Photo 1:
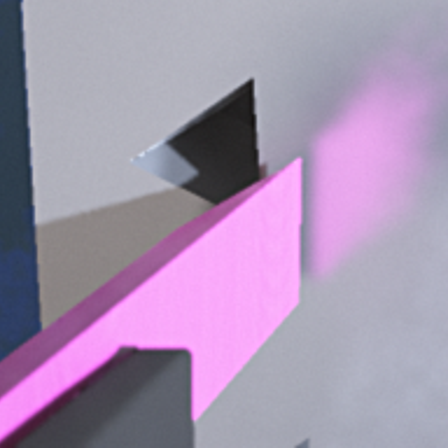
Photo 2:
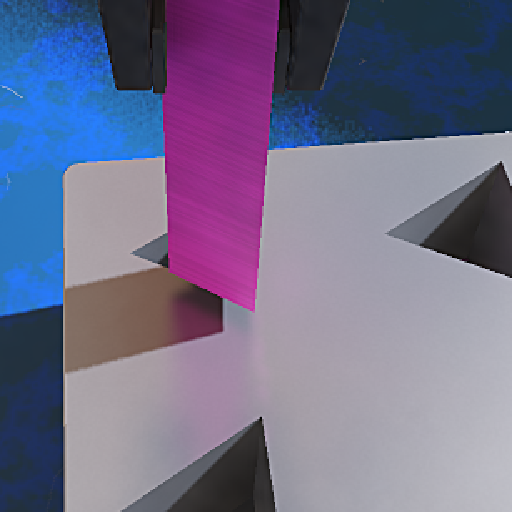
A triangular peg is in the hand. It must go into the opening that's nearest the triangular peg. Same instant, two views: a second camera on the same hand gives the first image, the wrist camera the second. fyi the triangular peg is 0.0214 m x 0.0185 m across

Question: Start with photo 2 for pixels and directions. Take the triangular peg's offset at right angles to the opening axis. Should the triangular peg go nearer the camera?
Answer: No
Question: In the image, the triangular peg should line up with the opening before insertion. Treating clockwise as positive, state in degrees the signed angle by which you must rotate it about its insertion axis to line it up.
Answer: -5°
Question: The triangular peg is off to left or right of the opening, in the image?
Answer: Right
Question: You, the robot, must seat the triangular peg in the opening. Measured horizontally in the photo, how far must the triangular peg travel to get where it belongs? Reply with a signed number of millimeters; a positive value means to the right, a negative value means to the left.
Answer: -8.6 mm
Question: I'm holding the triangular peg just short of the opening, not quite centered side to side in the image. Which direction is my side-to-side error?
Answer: Rightward.
